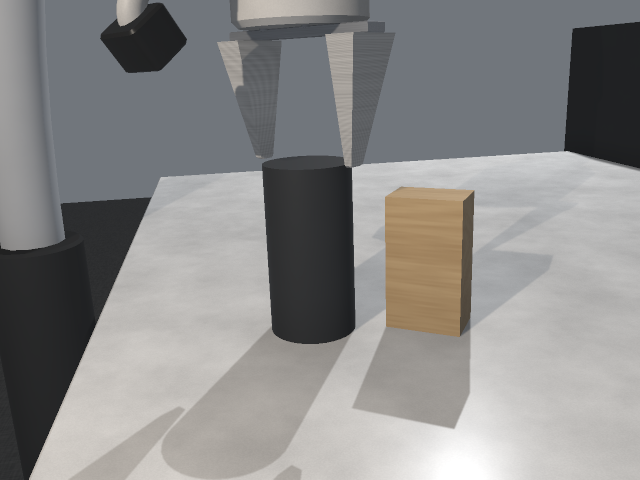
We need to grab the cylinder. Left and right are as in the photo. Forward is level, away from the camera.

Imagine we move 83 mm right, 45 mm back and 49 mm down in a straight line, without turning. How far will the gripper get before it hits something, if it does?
About 9 mm
